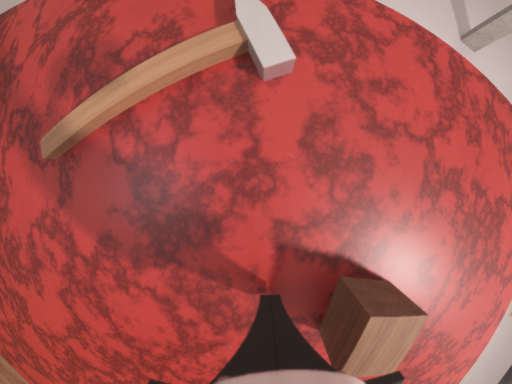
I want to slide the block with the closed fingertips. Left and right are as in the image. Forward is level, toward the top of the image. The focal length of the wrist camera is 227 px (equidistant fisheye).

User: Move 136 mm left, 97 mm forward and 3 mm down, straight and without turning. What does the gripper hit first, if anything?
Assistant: Nothing
